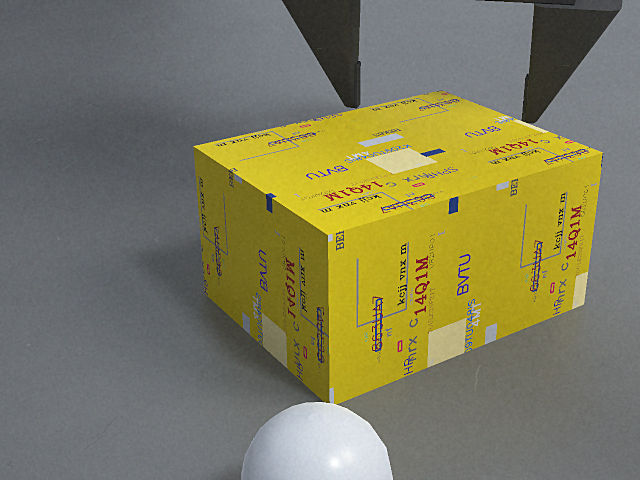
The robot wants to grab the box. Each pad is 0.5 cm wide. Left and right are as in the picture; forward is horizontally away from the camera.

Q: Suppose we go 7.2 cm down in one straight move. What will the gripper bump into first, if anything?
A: The box
